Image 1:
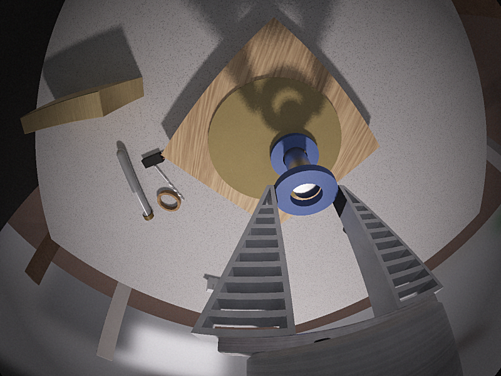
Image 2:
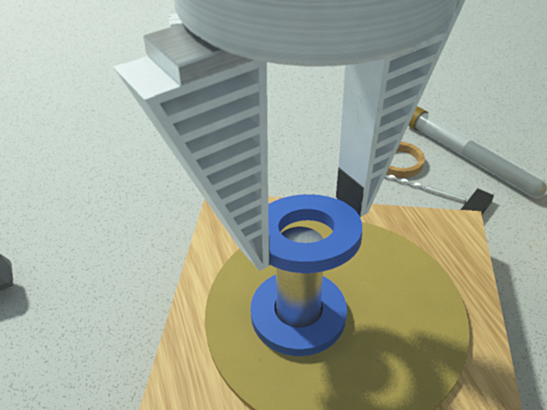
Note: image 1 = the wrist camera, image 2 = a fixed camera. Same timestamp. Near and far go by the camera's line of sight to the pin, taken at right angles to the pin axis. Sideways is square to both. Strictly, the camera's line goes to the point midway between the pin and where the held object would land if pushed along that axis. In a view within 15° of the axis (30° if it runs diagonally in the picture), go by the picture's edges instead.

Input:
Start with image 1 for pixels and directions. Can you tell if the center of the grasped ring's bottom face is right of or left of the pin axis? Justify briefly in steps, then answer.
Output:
Leading end at (305, 189), pin at (307, 187)
Gap along the axis ≈ 3.4 mm
Pushed straight on, it lands at (304, 186)
Its miss has a component of 2.4 px left
Scale that way ≈ 1.43 px/mm
Offset = 2.4 / 1.43 = 1.7 mm
Answer: left
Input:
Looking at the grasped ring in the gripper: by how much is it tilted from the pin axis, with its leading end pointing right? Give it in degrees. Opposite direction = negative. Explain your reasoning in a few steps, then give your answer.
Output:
Leading end at (305, 189)
10 mm back along its center line: (307, 200)
If it were straight, that would be at (308, 198)
The difference has a component of 1.6 px left
At about 1.55 px/mm, that's 1.6 / 1.55 = 1.0 mm
Its rear end leans asin(1.0 / 10) = 6° that way, so its leading end points right
Answer: 6
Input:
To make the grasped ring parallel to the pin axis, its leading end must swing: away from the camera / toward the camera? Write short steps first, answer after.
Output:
Leading end at (305, 189)
10 mm back along its center line: (307, 200)
If it were straight, that would be at (308, 198)
The difference has a component of 1.2 px away from the camera
At about 1.13 px/mm, that's 1.2 / 1.13 = 1.1 mm
Its rear end leans asin(1.1 / 10) = 6° that way, so its leading end points toward the camera
Answer: away
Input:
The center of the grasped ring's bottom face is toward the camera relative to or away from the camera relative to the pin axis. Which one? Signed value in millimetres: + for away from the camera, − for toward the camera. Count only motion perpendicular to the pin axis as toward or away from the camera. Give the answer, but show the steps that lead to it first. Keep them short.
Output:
Image 1: leading end at (305, 189), pin at (307, 187)
Image 2: leading end at (306, 237), pin at (300, 243)
Let g be the gap along the axis, d the offset away from image 1's camera, and s the offset to the right in image 1
s ≈ -1.7 mm
In image 1 it looks 0.7 mm out along the axis: 0.65 g + 0.76 d + 0.01 s = 0.7
In image 2 it looks 2.5 mm across the axis (right is positive): -0.9 d - 0.43 s = 2.5
Solving: g = 3.4 mm, d = -2.0 mm
Answer: -2.0
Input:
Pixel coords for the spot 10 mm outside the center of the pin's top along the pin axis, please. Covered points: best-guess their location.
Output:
(310, 196)
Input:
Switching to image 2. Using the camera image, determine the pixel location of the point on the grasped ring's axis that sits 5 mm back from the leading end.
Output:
(306, 227)
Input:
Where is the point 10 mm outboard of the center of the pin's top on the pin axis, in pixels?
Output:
(300, 226)
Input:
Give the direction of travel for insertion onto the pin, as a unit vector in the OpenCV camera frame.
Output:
[0.01, 0.73, 0.69]
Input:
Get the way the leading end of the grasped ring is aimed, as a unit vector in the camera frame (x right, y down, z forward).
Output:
[0.06, 0.82, 0.57]
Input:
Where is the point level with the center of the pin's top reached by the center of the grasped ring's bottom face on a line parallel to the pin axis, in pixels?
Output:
(306, 242)
